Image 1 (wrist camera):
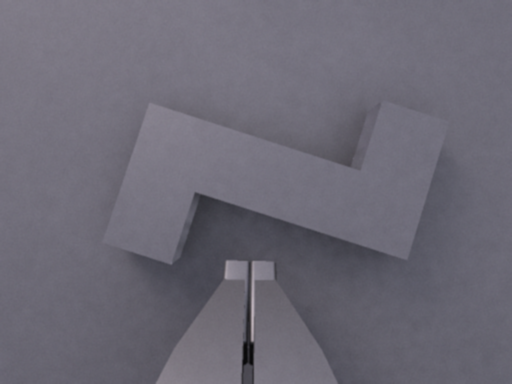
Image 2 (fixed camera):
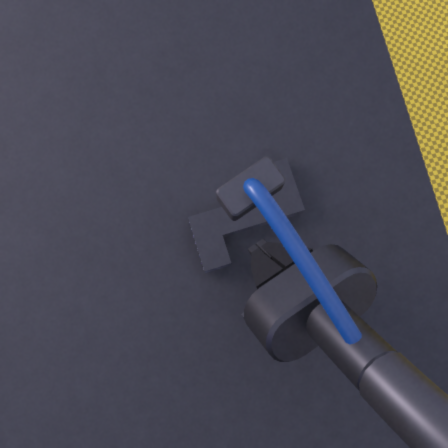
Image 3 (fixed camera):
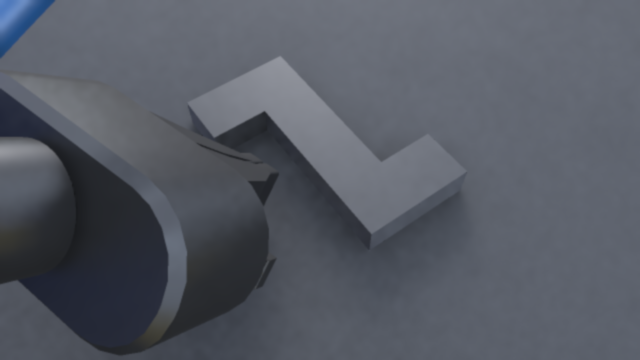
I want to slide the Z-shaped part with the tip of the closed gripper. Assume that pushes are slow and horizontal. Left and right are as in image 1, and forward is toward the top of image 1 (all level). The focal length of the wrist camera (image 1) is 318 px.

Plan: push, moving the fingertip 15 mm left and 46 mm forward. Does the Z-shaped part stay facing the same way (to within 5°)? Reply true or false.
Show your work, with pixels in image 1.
The push goes from (249, 274) to (214, 162).
In image 1, it goes mostly up.
The center of mass is at (276, 182).
The push's line passes left of the center of mass.
Pushing up, left of the center of mass, turns it clockwise.
Answer: false

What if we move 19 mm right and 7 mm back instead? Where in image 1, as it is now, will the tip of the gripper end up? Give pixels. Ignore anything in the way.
(297, 292)

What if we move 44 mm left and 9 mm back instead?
(140, 298)
